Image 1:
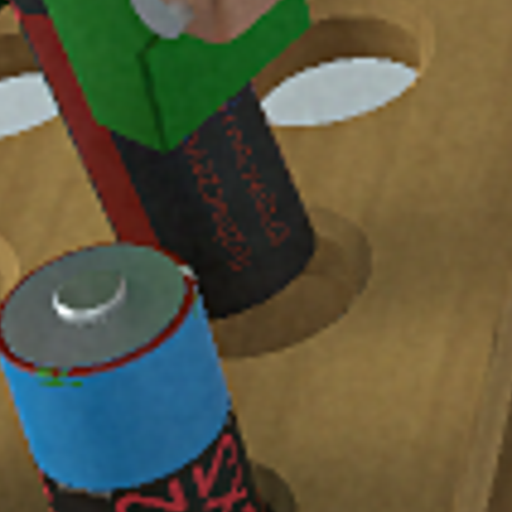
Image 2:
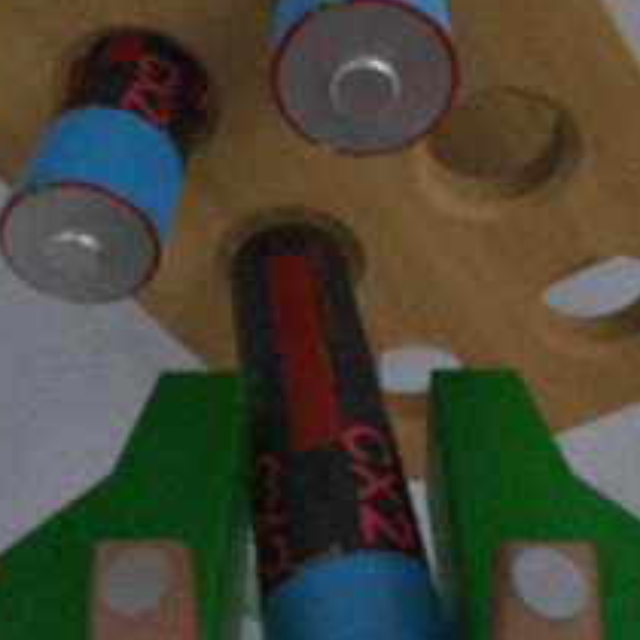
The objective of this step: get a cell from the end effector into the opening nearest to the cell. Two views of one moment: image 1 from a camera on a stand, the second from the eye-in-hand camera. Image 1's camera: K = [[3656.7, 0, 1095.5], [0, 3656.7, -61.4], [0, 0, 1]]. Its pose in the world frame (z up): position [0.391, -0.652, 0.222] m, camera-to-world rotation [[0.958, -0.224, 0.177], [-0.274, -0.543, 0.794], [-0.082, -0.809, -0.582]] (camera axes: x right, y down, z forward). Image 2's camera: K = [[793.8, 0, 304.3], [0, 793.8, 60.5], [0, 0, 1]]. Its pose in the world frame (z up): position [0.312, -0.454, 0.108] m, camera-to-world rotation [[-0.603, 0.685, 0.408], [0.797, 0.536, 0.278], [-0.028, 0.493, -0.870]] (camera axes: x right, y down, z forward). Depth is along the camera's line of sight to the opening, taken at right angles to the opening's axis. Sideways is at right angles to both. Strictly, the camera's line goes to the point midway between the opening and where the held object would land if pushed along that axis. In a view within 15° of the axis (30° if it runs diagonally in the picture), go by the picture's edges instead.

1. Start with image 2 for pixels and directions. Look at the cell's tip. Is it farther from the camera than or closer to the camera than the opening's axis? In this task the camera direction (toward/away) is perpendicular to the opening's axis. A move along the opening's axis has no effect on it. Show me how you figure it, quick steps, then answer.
Image 2: tip at [287, 266], opening at [290, 264]
Image 1: tip at [232, 271], opening at [254, 279]
Let g be the gap along the axis, d the offset away from image 2's camera, and s the offset to the right in image 2
s ≈ -0.3 mm
In image 2 it looks 0.3 mm out along the axis: 0.69 g + 0.72 d = 0.3
In image 1 it looks -1.5 mm across the axis (right is positive): 0.87 d - 0.49 s = -1.5
Solving: g = 2.4 mm, d = -1.9 mm
Answer: Closer

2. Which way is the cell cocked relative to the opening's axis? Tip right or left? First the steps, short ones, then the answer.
Tip at [287, 266]
30 mm back along its center line: [330, 500]
If it were straight, that would be at [271, 507]
The difference has a component of 57.9 px right
At about 11.16 px/mm, that's 57.9 / 11.16 = 5.2 mm
Its tail end leans asin(5.2 / 30) = 10° that way, so its tip points left
Answer: Left
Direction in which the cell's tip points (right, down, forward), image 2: [-0.15, -0.47, 0.87]
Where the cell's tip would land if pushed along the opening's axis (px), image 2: [288, 252]
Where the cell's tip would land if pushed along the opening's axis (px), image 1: [238, 293]

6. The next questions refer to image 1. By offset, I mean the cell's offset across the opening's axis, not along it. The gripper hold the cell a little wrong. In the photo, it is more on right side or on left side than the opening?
Left side

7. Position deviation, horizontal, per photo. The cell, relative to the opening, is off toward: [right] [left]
Left
